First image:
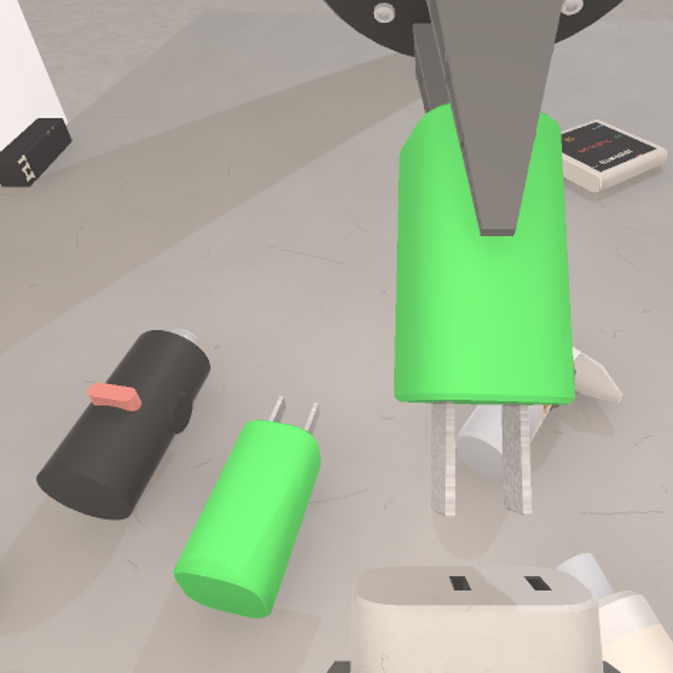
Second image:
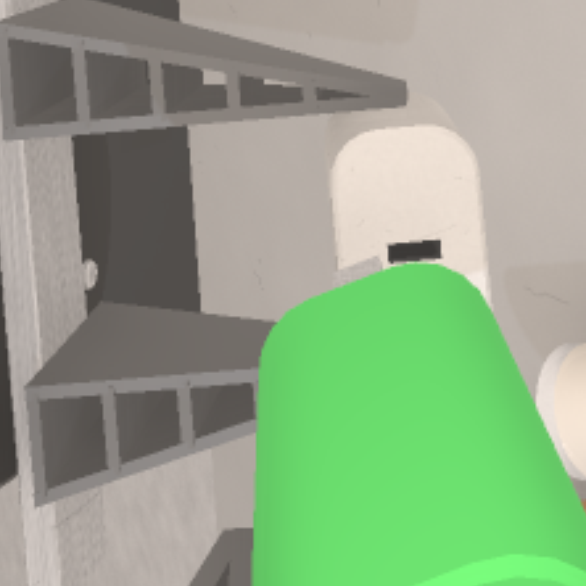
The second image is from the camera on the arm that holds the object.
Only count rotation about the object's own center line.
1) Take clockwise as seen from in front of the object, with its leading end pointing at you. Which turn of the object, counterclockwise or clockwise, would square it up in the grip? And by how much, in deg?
21 deg counterclockwise

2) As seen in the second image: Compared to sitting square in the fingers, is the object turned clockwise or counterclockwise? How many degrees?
21 deg counterclockwise
